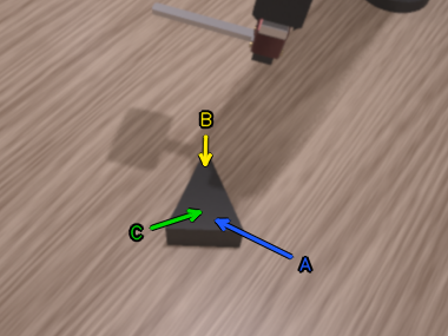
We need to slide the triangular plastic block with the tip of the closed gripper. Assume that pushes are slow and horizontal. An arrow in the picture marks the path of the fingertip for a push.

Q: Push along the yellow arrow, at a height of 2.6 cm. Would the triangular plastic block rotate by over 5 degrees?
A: No
